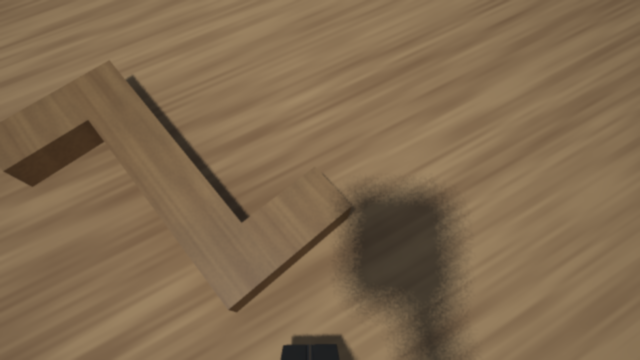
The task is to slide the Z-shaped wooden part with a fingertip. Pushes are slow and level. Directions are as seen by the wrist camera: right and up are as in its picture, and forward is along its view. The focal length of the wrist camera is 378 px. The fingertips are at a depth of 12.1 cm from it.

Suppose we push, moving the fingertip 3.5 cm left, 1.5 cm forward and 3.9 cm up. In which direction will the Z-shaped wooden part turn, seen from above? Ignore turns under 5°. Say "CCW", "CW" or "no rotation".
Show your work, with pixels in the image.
The push goes from [309, 358] to [212, 228].
In the image, it goes mostly up.
The center of mass is at [168, 177].
The push's line passes through the center of mass.
Pushing up, through the center of mass, slides it with almost no turn.
Answer: no rotation

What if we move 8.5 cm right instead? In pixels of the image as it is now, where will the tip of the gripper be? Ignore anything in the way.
[575, 358]
